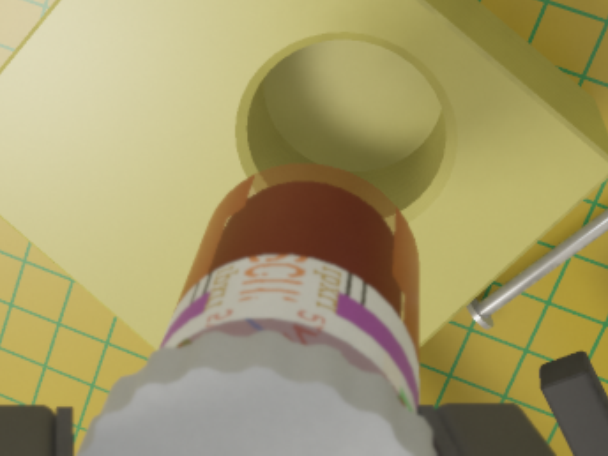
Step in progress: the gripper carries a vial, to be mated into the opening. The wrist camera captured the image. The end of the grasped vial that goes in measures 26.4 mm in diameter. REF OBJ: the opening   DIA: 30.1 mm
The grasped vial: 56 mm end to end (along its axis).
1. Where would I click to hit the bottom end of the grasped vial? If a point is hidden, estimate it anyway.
[309, 260]
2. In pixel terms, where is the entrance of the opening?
[343, 137]
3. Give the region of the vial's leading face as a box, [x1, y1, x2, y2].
[214, 171, 408, 346]
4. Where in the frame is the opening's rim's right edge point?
[444, 156]
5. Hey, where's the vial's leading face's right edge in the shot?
[406, 281]
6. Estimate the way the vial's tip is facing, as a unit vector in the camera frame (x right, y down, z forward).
[0.26, -0.26, 0.93]
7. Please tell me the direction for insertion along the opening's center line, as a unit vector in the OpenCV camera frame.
[0.26, -0.26, 0.93]
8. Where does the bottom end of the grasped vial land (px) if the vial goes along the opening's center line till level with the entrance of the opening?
[331, 146]
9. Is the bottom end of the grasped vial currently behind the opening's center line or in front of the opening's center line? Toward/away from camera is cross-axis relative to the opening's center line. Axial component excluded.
Behind
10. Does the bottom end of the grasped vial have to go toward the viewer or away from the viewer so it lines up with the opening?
Toward
